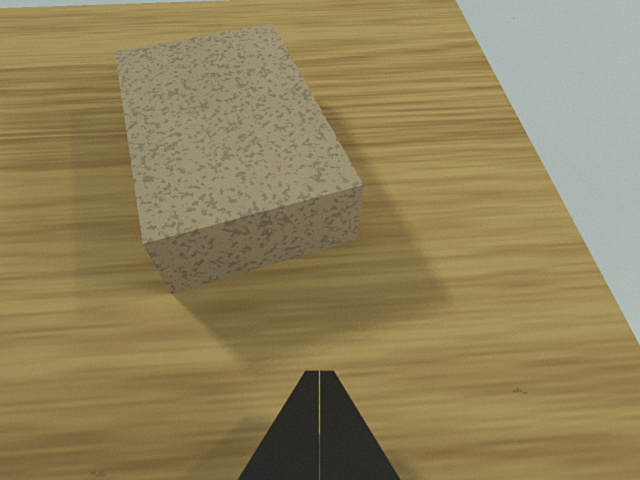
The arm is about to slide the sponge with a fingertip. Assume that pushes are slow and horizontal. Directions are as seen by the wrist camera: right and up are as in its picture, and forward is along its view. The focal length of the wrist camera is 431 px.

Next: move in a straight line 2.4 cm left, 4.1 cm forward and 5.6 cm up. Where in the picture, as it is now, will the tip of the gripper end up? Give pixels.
(252, 204)

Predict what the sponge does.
It slides along with almost no turn.

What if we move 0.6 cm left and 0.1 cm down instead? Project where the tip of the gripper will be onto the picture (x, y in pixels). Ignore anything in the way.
(297, 403)
